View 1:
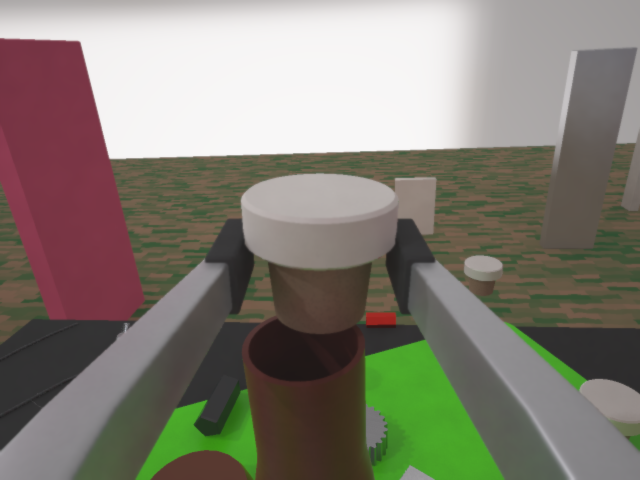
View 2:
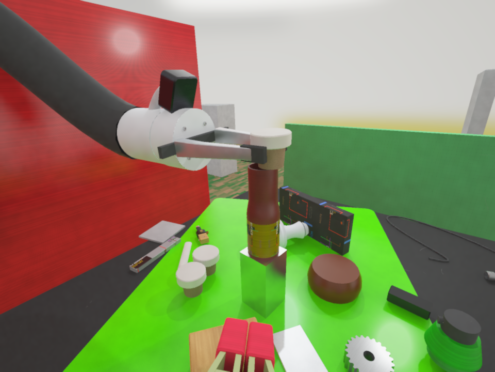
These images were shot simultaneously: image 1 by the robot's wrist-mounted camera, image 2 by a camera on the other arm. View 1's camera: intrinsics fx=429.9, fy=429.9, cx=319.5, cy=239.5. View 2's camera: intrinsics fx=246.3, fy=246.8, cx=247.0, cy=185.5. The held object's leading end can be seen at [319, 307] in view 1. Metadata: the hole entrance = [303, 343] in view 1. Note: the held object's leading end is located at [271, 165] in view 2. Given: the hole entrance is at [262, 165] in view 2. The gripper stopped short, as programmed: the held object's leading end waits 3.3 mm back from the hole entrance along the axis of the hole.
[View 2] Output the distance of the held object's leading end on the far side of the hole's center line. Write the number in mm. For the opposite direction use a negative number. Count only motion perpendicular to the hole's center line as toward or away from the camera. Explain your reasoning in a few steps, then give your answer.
View 2: bottom at [271, 165], hole at [262, 165]
View 1: bottom at [319, 307], hole at [303, 343]
Let g be the gap along the axis, d the offset away from view 2's camera, and s the offset to the right in view 2
s ≈ 8.4 mm
In view 2 it looks 0.4 mm out along the axis: 0.96 g + 0.28 d = 0.4
In view 1 it looks 5.5 mm across the axis (right is positive): -0.92 d - 0.4 s = 5.5
Solving: g = 3.2 mm, d = -9.6 mm
Final answer: -9.6

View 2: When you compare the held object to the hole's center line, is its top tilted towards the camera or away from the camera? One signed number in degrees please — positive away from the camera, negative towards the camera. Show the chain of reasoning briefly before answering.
If it were straight, the held object would be seen about 74° from end-on
It's seen about 71° from end-on
Its top leans 74 - 71 = 3° towards the camera, so its bottom points away from the camera
Final answer: -3

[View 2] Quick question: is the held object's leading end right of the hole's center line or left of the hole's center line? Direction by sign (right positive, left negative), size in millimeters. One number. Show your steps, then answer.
Bottom at [271, 165], hole at [262, 165]
Gap along the axis ≈ 3.3 mm
Pushed straight in, it lands at [270, 168]
Its miss has a component of 8.0 px right
Scale that way ≈ 0.96 px/mm
Offset = 8.0 / 0.96 = 8.3 mm
Final answer: 8.3

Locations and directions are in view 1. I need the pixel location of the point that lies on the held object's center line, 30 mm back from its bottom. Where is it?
[319, 208]

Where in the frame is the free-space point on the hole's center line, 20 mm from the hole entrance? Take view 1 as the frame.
[298, 276]

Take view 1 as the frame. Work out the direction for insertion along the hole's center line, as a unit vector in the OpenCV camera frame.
[0.05, 0.92, 0.40]

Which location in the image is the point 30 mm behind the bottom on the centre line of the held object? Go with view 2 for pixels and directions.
[270, 136]

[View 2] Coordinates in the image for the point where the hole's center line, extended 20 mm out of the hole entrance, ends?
[262, 147]

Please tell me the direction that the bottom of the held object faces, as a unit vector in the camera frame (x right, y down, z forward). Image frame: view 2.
[0.05, 0.92, 0.40]

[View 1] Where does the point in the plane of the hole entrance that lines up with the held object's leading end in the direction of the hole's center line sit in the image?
[320, 317]
